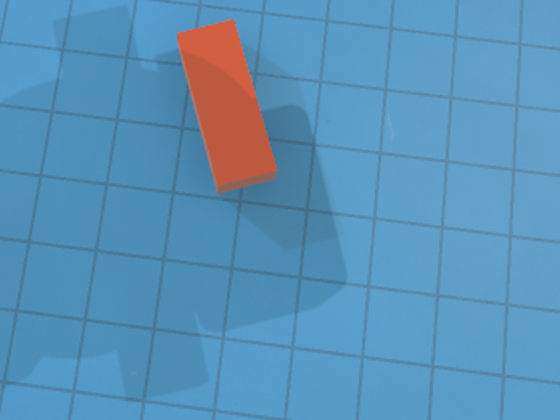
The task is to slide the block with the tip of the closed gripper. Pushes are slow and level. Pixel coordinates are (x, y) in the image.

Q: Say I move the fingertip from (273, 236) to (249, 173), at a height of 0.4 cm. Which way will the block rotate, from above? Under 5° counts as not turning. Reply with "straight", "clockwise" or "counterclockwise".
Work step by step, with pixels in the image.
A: In the image, it goes mostly up.
The center of mass is at (225, 106).
The push's line passes through the center of mass.
Pushing up, through the center of mass, slides it with almost no turn.
Answer: straight
